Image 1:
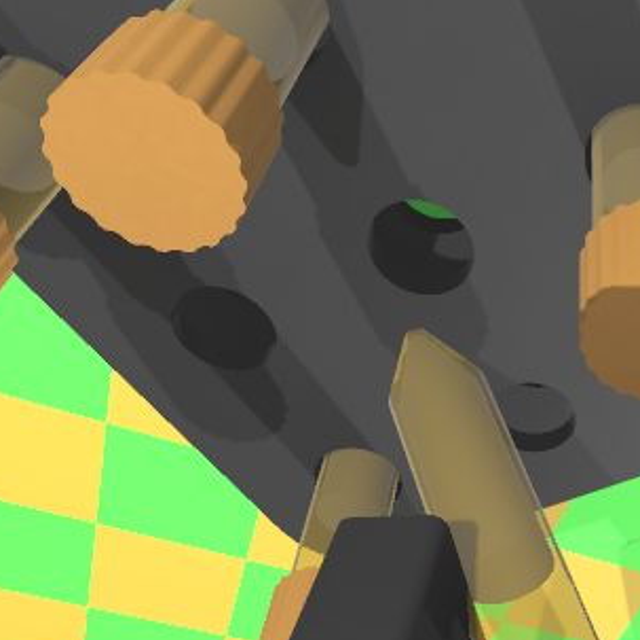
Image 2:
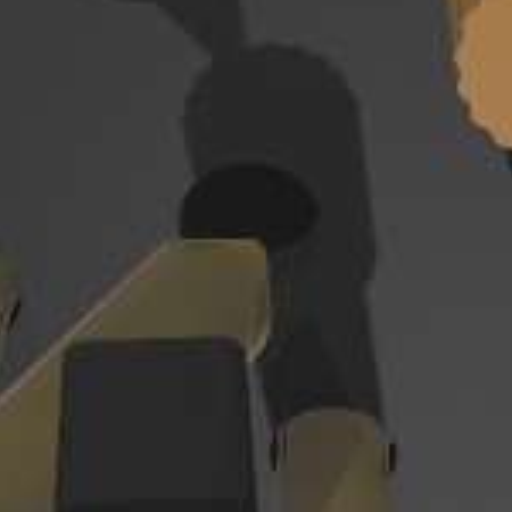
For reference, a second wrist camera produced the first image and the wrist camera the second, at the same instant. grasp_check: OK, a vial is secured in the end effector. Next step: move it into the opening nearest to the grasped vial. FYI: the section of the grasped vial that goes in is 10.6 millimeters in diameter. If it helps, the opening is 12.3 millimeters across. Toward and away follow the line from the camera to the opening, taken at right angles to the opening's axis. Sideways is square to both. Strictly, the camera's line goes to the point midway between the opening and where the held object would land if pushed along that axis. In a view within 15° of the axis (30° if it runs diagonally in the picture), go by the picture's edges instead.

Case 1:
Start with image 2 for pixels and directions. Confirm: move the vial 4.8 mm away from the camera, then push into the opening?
Not yet. Tilt the vial's rear end 19° right and 10° away from the camera, pivoting on its tip. Then make that move, and push it straight in.
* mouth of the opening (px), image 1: (421, 249)
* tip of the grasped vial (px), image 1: (416, 337)
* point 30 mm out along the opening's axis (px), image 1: (383, 409)
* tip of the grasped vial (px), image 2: (250, 254)
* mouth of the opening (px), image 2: (249, 224)
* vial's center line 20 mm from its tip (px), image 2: (142, 370)
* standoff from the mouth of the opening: 11.0 mm
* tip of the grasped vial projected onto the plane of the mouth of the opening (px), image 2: (256, 176)
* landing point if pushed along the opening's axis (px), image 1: (427, 285)
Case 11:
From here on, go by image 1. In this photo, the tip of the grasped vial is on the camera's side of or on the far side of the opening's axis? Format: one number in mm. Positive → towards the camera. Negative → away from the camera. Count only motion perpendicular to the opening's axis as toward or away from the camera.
-4.5
